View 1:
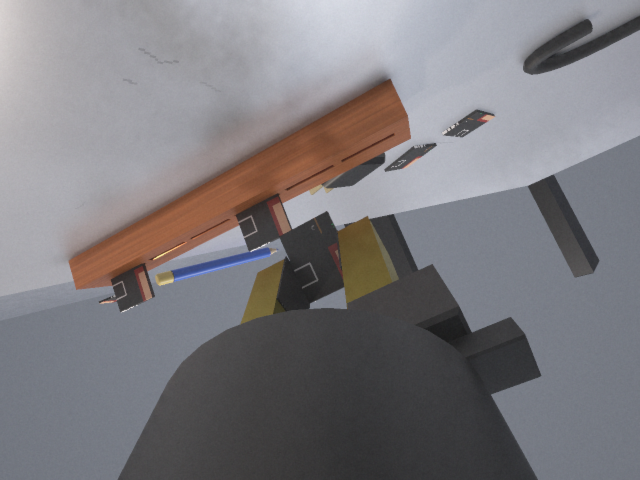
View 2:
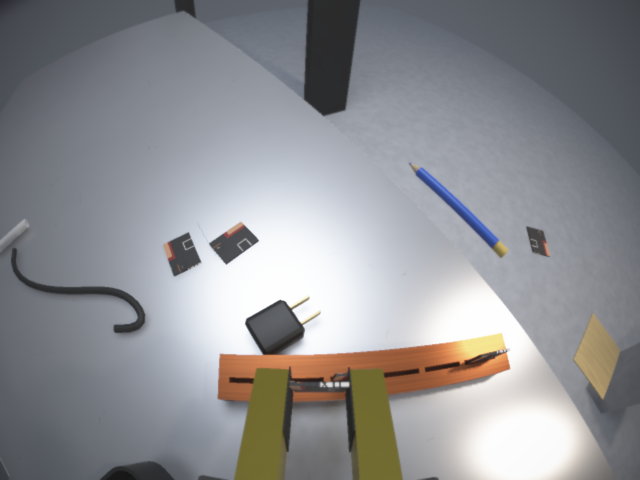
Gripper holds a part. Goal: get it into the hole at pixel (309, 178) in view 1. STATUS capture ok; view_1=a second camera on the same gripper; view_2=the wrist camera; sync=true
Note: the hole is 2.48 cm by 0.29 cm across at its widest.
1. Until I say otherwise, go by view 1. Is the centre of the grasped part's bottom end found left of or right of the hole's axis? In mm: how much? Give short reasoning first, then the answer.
Leading end at (303,224), hole at (309,178)
Gap along the axis ≈ 19.8 mm
Pushed straight in, it lands at (286,183)
Its miss has a component of 22.6 px left
Scale that way ≈ 2.23 px/mm
Offset = 22.6 / 2.23 = 10.1 mm
Answer: 10.1 mm left

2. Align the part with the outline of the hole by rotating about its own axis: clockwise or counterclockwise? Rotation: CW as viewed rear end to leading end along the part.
counterclockwise

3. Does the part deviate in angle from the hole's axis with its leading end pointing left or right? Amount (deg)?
3° left

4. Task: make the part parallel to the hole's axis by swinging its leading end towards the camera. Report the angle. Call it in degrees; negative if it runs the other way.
1

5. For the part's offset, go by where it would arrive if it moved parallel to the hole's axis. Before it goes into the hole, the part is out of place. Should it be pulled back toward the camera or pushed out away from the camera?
Pushed out

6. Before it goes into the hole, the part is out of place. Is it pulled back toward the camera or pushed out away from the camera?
Pulled back
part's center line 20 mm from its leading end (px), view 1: (322,265)
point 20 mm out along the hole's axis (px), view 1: (325,218)
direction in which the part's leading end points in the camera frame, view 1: [-0.42, -0.89, 0.16]
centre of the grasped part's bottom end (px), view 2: (319,390)
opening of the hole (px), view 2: (301,380)
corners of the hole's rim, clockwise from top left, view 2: (279,378), (323,377), (323,382), (279,383)
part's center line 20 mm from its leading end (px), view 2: (319,387)
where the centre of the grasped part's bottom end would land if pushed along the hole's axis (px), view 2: (317,393)

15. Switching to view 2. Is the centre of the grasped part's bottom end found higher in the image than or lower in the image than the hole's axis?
lower

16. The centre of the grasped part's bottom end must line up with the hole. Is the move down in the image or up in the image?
up
